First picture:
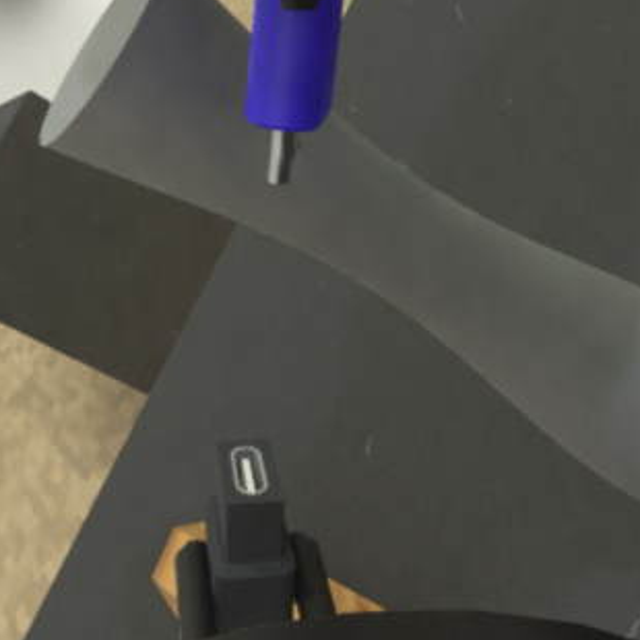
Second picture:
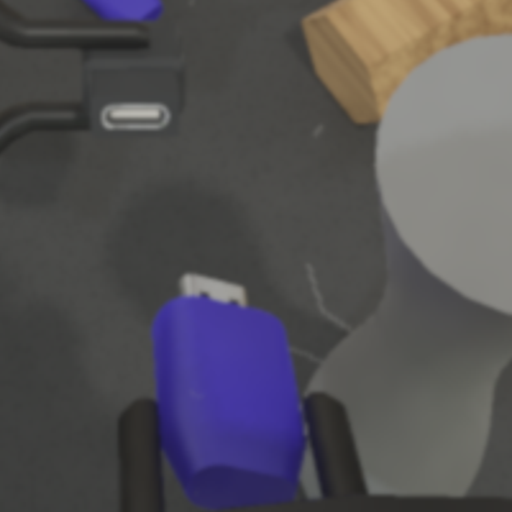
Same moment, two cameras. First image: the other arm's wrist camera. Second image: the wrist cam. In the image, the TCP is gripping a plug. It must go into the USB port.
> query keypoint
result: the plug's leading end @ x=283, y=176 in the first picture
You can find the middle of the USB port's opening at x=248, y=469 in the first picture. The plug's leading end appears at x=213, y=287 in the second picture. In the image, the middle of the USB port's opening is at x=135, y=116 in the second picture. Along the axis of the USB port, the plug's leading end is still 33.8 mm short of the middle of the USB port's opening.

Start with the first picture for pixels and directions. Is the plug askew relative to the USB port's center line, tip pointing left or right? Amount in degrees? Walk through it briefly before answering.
Tip at x=283, y=176
10 mm back along its center line: x=291, y=90
If it were straight, that would be at x=284, y=90
The difference has a component of 6.9 px right
At about 8.94 px/mm, that's 6.9 / 8.94 = 0.8 mm
Its tail end leans asin(0.8 / 10) = 5° that way, so its tip points left
Answer: left, 5°
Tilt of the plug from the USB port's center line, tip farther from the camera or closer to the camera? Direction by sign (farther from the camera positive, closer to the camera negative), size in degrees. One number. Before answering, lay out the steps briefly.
Tip at x=283, y=176
10 mm back along its center line: x=291, y=90
If it were straight, that would be at x=284, y=90
The difference has a component of 0.4 px farther from the camera
At about 2.0 px/mm, that's 0.4 / 2.0 = 0.2 mm
Its tail end leans asin(0.2 / 10) = 1° that way, so its tip points closer to the camera
Answer: -1
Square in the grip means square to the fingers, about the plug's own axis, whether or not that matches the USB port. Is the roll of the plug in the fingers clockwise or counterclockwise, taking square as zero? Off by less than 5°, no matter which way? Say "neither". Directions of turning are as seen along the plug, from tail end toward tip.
clockwise
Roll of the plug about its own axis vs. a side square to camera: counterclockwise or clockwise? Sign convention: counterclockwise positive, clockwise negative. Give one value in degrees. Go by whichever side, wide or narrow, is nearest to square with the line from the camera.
-9
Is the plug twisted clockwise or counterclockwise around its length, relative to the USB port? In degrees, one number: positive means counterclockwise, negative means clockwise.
-20
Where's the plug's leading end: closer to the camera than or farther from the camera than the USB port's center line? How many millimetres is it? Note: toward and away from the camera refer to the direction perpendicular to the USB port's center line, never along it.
farther, 8.9 mm
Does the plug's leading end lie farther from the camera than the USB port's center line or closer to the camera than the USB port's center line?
farther
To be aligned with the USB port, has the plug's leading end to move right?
no
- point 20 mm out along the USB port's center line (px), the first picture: x=249, y=317
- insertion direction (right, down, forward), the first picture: [-0.01, 0.94, 0.34]
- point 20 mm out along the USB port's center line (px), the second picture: x=139, y=191
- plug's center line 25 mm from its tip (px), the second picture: x=236, y=457
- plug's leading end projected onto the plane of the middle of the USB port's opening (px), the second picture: x=193, y=145
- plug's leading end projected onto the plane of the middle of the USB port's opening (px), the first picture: x=278, y=428
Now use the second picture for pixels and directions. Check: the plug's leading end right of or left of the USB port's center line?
right
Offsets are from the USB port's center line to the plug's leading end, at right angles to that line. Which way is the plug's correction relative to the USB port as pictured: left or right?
Left
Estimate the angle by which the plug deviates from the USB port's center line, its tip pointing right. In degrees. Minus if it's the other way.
0
